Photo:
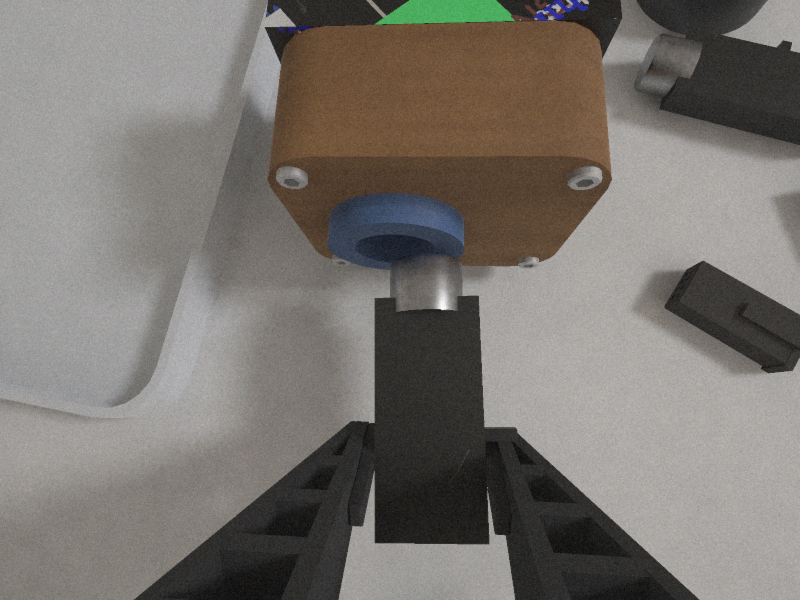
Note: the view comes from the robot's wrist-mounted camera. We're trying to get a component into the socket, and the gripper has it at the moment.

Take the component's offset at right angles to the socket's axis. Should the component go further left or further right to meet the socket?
left
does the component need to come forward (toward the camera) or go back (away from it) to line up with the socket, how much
forward, 1.4 mm
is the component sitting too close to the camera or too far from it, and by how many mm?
too far from the camera, 1.4 mm
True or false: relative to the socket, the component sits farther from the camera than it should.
True
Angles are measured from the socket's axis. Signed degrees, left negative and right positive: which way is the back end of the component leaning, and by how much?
+3°
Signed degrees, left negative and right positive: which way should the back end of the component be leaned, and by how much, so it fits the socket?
-3°
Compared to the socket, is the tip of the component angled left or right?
Left.
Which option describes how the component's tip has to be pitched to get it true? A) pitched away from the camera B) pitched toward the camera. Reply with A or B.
A
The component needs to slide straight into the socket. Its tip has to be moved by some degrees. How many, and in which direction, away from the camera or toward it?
3 degrees, away from the camera.
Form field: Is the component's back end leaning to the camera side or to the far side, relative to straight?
The back end leans 3° to the far side.
